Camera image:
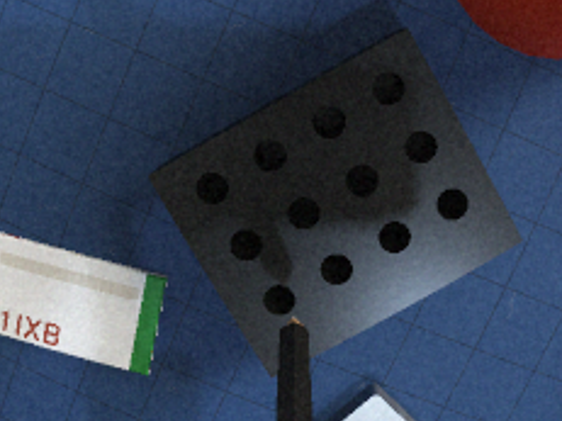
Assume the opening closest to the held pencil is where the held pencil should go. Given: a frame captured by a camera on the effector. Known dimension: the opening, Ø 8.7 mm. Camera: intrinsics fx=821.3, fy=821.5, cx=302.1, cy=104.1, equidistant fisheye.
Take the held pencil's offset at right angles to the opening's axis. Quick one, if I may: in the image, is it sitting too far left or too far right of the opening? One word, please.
right

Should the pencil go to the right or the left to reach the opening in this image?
The left

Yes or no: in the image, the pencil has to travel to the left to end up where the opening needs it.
Yes
